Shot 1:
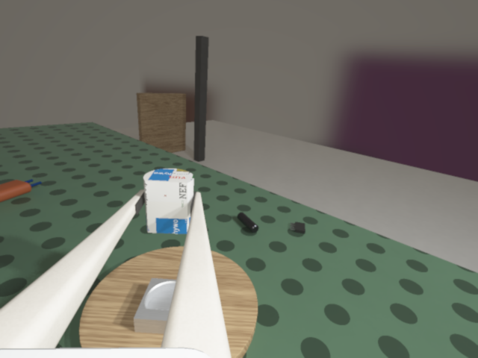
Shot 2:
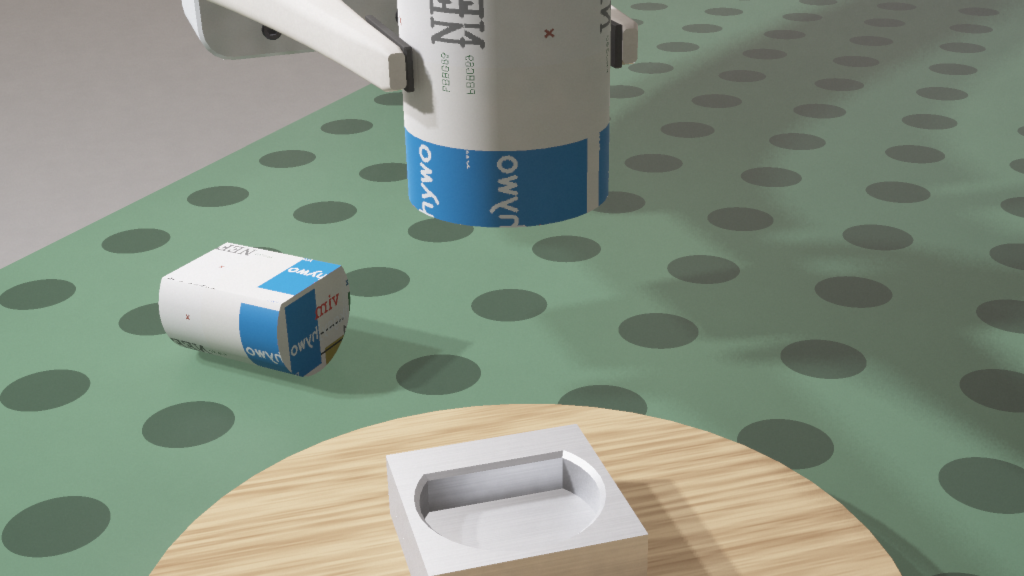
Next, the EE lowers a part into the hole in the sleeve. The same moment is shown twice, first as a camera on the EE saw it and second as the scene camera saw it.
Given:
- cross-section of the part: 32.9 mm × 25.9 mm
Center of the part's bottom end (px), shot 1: (170, 226)
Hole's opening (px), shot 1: (168, 298)
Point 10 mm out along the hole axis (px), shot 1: (168, 288)
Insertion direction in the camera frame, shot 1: [-0.08, 0.93, 0.37]
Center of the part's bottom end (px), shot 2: (508, 190)
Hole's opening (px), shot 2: (509, 492)
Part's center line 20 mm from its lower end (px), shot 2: (505, 71)
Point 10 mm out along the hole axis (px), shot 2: (508, 447)
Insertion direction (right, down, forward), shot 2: [0.02, 0.91, 0.42]
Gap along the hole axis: 63.6 mm
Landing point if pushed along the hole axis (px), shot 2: (515, 512)
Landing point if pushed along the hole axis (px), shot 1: (171, 291)
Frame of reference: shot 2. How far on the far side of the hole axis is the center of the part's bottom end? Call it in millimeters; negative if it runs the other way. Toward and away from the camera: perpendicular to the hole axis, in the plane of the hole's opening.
-6.5
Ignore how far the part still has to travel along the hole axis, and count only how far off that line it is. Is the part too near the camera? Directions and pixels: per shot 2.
Yes
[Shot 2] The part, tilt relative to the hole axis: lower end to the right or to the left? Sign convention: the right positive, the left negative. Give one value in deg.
0
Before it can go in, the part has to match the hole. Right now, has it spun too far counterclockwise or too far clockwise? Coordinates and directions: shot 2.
counterclockwise
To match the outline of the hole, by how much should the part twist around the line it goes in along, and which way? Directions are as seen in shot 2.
Clockwise, 4°.
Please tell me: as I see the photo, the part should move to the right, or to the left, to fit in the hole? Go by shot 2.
To the left
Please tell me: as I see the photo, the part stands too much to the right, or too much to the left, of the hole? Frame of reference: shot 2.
Too much to the right
